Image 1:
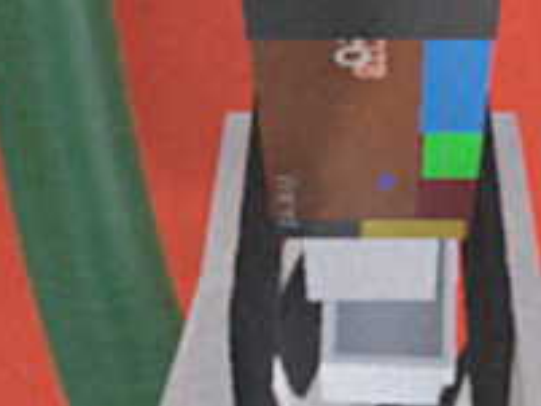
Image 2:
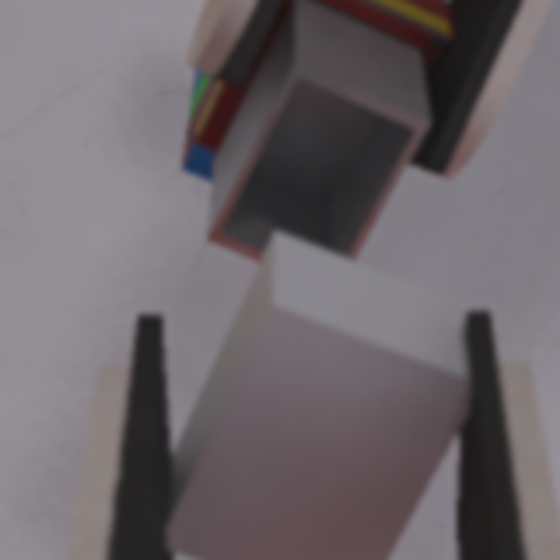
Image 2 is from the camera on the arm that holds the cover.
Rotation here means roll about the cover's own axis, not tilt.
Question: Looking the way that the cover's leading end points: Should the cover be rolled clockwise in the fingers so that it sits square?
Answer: No
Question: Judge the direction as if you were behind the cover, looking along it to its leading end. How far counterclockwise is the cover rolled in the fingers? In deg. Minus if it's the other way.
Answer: -24
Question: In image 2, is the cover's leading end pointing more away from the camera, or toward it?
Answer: Away
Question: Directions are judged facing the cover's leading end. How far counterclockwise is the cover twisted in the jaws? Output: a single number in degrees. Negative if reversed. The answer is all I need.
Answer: 24
